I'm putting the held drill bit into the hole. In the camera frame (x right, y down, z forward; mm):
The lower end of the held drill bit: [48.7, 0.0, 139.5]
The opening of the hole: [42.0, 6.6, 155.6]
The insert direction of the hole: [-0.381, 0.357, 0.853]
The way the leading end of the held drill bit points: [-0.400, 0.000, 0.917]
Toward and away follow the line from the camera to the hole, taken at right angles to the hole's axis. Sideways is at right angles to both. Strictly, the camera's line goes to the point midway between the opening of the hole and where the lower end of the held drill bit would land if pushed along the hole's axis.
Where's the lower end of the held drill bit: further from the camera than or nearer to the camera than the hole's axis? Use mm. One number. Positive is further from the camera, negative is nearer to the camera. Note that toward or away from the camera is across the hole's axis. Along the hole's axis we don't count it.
0

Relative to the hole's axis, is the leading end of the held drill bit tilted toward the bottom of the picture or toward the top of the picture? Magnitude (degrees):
Up, 19°

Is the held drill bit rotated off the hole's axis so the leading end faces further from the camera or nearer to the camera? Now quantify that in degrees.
Further, 8°
